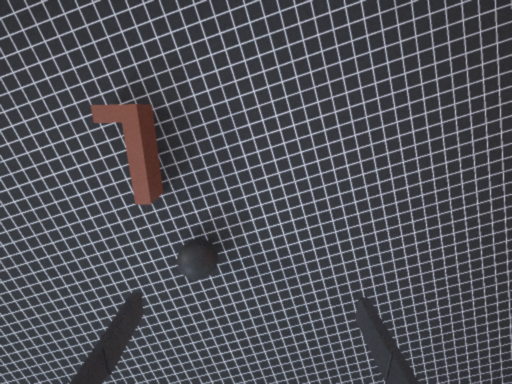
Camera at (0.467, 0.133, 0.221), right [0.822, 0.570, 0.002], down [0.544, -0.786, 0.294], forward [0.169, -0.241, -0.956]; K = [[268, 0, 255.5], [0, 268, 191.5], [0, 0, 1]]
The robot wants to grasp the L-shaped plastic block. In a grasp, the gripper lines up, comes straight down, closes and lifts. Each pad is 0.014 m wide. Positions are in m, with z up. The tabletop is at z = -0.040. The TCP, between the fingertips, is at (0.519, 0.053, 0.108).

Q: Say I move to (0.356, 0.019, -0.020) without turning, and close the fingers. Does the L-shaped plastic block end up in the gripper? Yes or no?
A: No

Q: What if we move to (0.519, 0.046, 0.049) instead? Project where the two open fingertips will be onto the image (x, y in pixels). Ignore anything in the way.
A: (171, 253) and (321, 257)

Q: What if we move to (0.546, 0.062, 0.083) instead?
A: (207, 285) and (386, 290)

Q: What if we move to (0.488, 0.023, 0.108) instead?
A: (62, 313) and (274, 318)

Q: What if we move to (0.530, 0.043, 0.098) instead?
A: (160, 311) and (354, 316)
